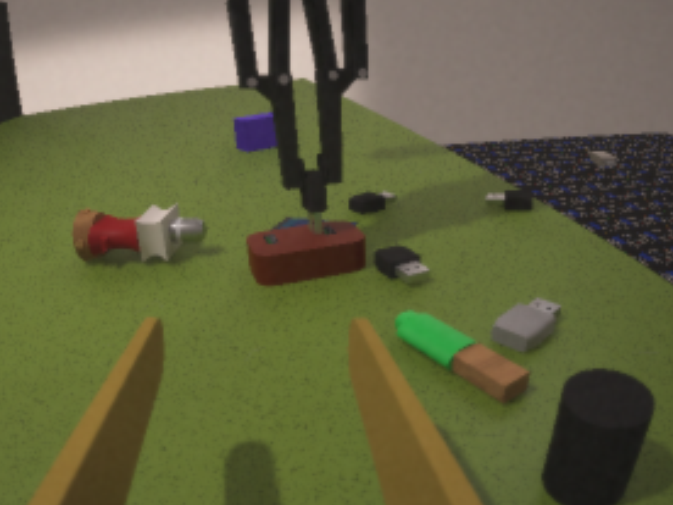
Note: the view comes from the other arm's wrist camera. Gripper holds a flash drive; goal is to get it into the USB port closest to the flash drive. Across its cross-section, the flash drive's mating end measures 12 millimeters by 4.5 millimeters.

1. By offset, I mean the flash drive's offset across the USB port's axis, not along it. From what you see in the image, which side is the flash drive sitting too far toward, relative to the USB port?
The left

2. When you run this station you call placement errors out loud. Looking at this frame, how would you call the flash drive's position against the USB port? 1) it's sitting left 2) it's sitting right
1
